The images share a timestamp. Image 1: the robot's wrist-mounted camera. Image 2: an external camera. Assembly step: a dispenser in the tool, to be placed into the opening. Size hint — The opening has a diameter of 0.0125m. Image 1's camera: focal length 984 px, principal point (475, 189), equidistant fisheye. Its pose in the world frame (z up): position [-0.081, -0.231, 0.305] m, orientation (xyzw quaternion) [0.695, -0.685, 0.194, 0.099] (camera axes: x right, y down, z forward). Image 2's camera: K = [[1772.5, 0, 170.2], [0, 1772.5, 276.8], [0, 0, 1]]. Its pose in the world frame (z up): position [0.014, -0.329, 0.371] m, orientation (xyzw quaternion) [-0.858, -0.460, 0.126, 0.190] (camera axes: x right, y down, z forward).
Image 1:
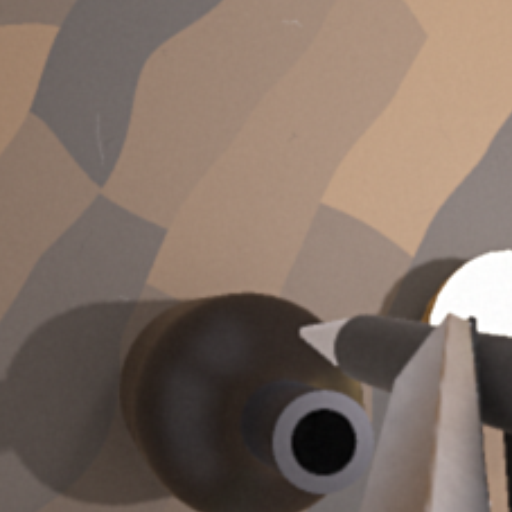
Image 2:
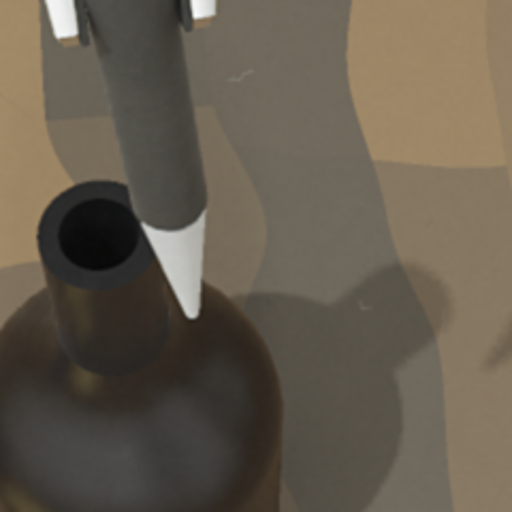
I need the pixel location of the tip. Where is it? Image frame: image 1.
(304, 332)
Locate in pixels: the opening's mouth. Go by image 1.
(324, 442)
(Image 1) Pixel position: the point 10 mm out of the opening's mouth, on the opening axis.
(339, 449)
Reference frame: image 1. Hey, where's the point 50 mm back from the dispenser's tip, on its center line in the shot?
(409, 359)
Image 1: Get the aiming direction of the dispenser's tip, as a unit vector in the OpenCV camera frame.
[-0.43, 0.07, 0.90]
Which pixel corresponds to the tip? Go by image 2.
(192, 312)
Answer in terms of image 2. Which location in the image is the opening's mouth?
(98, 234)
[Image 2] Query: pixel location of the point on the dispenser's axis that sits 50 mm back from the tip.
(155, 127)
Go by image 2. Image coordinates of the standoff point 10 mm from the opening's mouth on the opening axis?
(93, 202)
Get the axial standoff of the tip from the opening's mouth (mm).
2.7 mm
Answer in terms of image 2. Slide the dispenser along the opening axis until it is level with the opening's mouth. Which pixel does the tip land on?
(192, 319)
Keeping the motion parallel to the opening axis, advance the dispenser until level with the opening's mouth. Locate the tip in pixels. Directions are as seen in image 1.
(301, 332)
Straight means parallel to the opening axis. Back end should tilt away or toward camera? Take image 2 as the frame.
toward
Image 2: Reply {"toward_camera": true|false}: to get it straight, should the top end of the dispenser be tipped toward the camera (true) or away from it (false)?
{"toward_camera": true}
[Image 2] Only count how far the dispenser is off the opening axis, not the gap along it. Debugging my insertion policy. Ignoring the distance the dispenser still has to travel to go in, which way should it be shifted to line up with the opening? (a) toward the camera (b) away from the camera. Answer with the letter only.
b
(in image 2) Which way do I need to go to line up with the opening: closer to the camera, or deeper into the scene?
Deeper into the scene.
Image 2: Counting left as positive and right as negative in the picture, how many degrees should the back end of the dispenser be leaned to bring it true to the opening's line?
-3°
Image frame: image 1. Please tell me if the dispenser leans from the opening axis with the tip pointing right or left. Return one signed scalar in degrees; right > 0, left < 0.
-2
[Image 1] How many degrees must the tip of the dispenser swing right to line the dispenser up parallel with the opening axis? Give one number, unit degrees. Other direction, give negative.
2
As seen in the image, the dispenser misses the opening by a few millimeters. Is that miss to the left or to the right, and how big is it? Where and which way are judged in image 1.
To the left, 4.3 mm
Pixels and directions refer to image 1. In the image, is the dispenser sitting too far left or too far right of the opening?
Left
